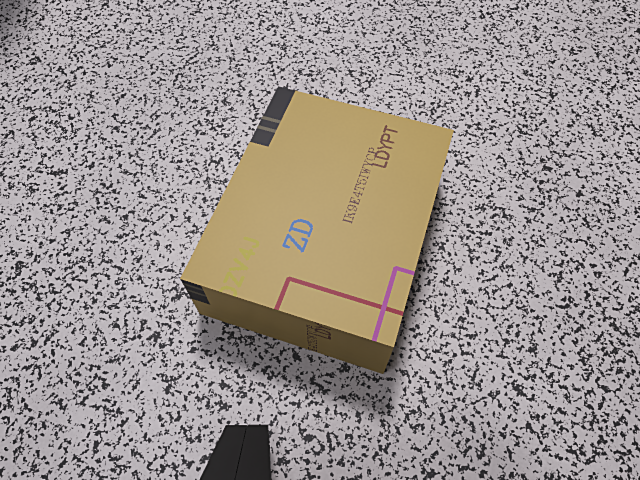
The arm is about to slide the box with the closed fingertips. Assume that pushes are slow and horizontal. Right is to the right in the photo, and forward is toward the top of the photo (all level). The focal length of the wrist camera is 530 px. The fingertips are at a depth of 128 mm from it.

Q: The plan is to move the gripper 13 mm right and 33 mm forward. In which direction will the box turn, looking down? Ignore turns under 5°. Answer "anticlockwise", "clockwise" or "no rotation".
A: no rotation
